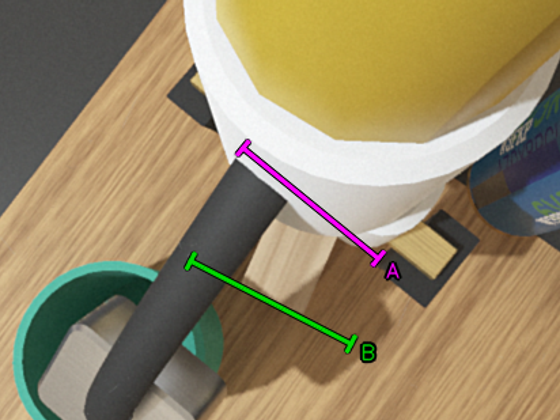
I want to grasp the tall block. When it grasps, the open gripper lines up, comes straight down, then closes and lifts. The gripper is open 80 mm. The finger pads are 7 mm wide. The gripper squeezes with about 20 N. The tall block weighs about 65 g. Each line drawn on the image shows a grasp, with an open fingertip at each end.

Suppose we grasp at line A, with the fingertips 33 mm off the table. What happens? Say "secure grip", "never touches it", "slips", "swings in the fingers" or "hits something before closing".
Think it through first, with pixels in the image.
Open fingertips: [243, 148] and [378, 258]
Way in: clear.
The fingers overlap it by 31 mm from their tips.
Width at the pads: 32 mm
Once gripped, the pads press on it about 5° from head-on.
Weight: about 65 g
Center of mass: [298, 239], 17 mm horizontally from the middle of where it's gripped
The pads can hold that.
Answer: secure grip
